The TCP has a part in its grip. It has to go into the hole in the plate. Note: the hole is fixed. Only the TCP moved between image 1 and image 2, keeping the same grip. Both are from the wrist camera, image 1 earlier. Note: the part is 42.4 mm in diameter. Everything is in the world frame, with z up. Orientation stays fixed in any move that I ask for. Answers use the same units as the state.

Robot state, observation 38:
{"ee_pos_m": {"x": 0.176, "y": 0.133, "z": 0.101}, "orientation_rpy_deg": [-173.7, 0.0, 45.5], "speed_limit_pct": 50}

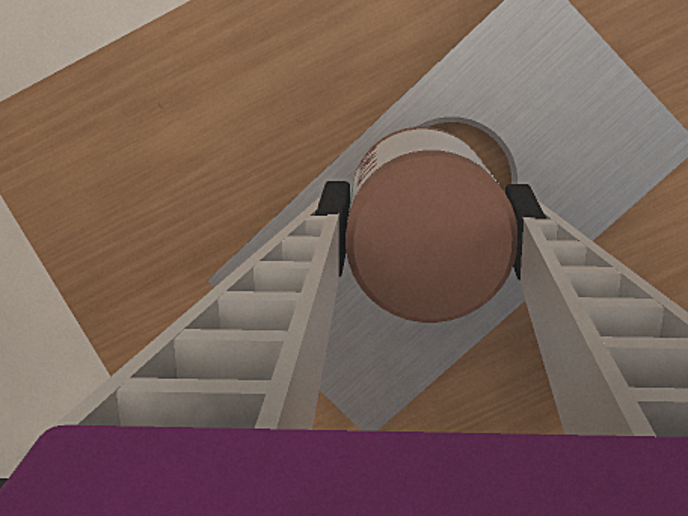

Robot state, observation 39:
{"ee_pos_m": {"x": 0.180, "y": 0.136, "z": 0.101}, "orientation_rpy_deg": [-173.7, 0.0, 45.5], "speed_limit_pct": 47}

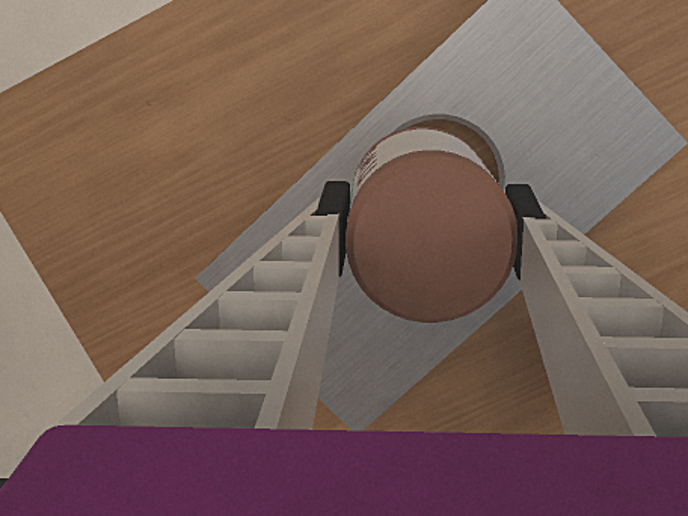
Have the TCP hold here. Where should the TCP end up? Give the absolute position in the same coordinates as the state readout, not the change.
{"x": 0.180, "y": 0.136, "z": 0.101}
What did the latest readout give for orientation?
[-173.7, 0.0, 45.5]
